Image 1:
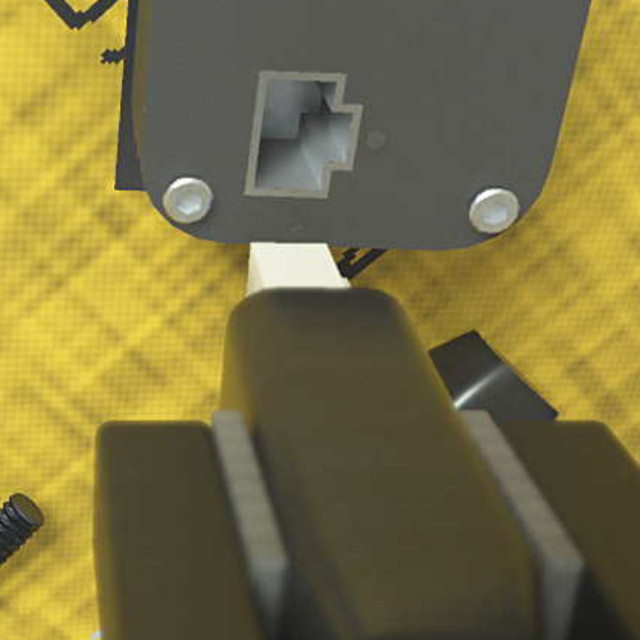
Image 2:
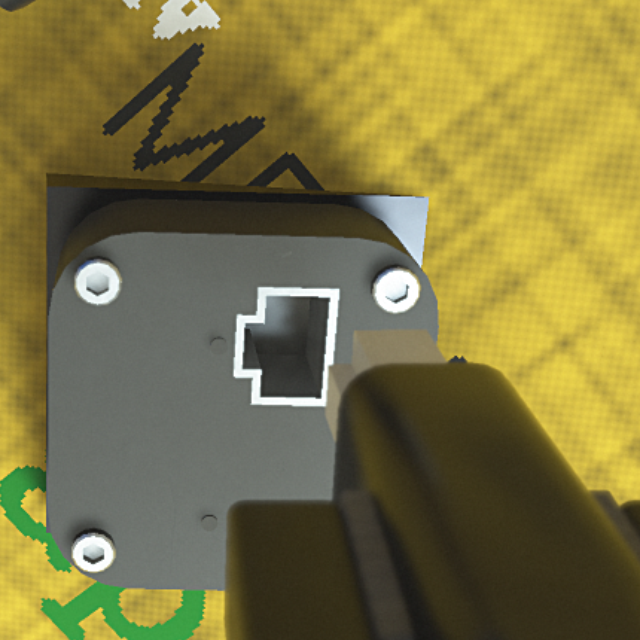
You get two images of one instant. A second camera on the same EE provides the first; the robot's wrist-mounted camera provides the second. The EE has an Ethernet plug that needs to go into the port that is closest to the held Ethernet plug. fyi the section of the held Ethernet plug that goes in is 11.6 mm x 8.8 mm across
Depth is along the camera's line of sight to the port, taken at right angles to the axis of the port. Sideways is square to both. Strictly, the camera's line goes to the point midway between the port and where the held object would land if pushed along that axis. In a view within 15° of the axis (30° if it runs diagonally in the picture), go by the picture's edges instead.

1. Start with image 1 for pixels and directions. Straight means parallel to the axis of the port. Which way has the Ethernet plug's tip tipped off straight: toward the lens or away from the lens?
Away from the lens, by 2°.
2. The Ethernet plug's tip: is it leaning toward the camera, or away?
away
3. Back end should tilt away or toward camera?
away
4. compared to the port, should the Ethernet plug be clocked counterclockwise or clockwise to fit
clockwise
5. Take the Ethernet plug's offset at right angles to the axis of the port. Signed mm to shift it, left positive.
-6.8 mm
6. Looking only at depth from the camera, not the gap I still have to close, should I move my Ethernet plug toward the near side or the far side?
Toward the near side.
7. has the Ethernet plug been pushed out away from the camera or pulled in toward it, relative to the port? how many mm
pushed out away from the camera, 2.8 mm
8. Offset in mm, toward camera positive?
-2.8 mm
